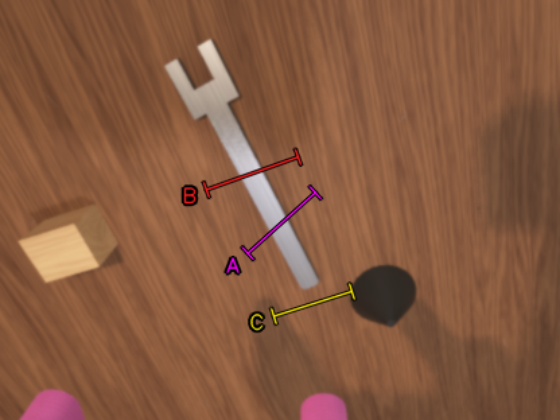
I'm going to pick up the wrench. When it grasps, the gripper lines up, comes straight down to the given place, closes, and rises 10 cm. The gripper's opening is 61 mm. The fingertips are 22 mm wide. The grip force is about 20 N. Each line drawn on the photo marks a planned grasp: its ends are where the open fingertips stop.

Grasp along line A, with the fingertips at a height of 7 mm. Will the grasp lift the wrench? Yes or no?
No
